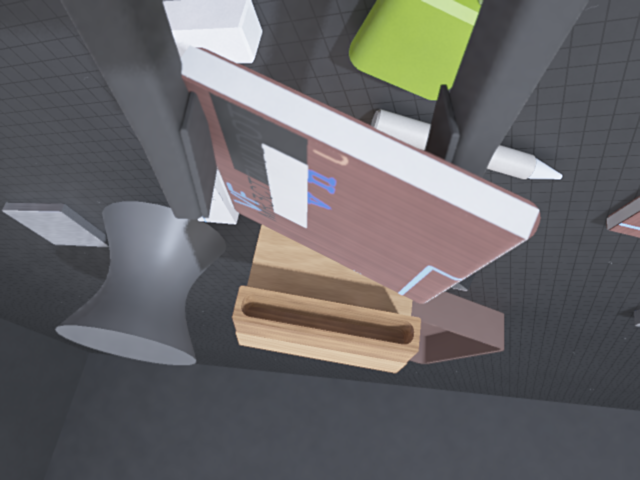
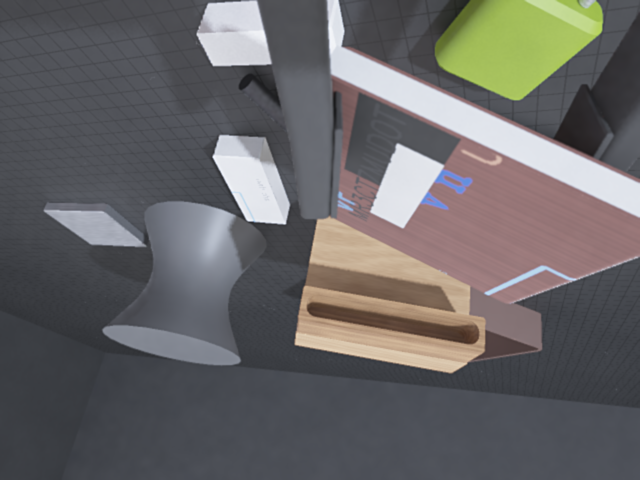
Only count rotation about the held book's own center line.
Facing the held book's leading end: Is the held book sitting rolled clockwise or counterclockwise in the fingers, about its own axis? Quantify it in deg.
26.6 deg counterclockwise

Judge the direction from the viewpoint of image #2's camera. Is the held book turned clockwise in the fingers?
yes

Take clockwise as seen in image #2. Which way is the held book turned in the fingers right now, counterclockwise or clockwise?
clockwise

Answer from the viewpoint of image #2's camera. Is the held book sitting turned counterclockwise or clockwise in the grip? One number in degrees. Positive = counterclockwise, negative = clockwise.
-26.6
